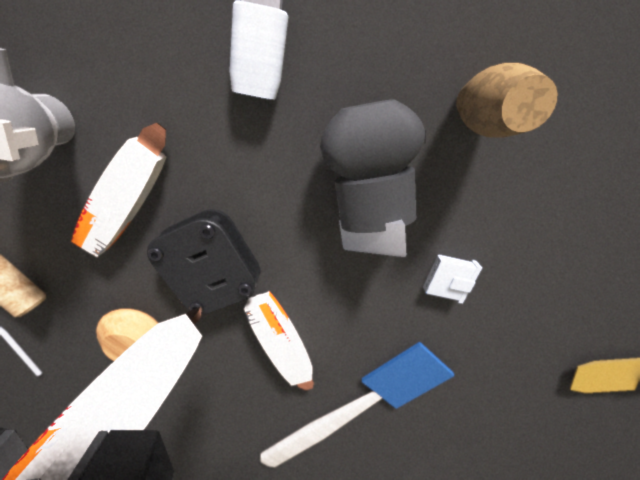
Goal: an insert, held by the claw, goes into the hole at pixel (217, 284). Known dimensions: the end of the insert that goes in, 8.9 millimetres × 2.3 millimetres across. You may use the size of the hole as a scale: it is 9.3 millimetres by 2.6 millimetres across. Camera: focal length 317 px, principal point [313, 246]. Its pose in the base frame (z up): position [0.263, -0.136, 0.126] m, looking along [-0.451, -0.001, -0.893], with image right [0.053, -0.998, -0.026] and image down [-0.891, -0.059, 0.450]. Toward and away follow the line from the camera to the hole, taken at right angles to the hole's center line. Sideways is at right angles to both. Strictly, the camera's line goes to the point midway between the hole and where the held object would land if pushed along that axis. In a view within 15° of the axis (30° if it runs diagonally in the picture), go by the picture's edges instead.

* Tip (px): [197, 309]
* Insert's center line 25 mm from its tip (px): [148, 367]
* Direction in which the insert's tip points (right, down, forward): [0.19, -0.44, 0.88]
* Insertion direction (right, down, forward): [0.03, -0.45, 0.89]
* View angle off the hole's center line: 37.9°
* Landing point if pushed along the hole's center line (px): [222, 263]
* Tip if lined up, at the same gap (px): [191, 333]
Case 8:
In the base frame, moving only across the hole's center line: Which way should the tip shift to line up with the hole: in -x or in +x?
-x
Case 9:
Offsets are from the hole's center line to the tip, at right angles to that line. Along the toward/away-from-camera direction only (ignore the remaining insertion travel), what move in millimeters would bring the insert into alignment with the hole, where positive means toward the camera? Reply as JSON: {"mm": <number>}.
{"mm": -10.9}
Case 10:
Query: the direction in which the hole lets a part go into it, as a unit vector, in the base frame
[0.00, 0.00, -1.00]
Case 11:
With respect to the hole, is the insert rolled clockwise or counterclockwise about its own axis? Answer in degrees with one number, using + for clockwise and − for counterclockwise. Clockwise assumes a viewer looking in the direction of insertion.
-2.5
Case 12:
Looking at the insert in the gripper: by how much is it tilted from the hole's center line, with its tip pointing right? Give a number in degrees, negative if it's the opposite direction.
+8.5
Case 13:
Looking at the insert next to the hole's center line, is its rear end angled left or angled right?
Left
